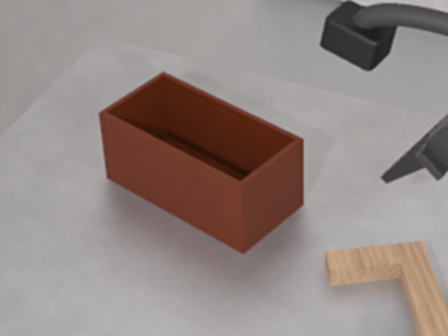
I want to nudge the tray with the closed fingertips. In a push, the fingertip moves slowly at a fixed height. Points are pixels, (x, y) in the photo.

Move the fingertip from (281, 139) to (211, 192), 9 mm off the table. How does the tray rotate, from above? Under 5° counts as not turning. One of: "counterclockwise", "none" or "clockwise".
clockwise
